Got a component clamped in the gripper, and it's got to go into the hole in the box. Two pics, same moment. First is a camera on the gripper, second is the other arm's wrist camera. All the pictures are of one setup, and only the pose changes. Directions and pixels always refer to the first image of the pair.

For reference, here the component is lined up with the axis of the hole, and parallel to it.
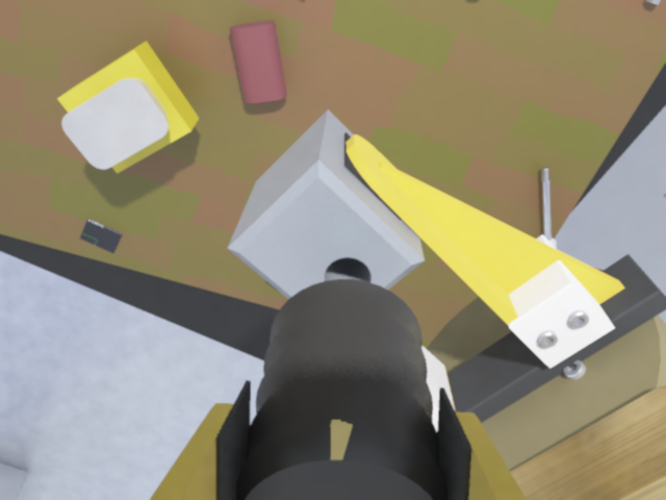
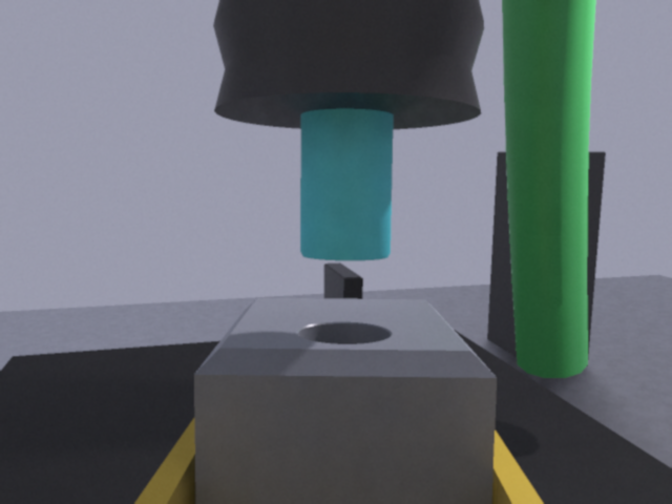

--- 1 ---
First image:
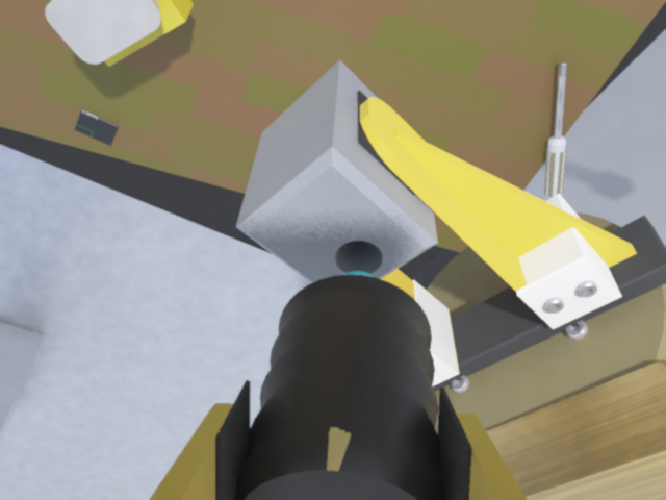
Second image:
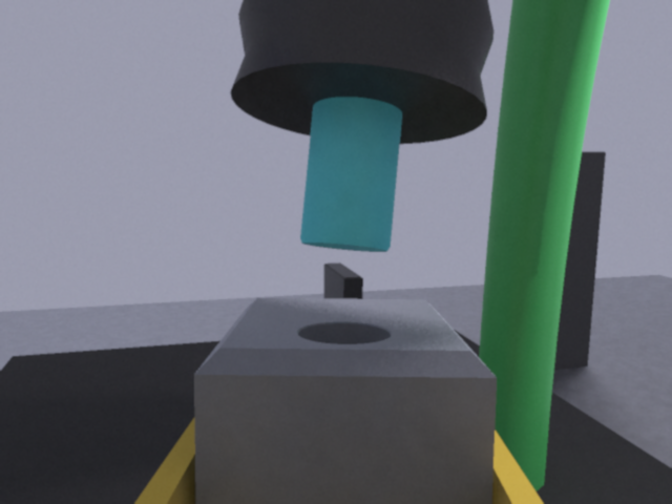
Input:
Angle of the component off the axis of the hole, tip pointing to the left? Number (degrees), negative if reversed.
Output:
-2
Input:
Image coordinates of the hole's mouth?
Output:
(358, 259)
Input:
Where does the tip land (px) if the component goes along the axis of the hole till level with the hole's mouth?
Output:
(358, 259)
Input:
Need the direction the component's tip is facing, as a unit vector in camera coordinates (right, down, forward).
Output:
[0.09, -0.52, 0.85]
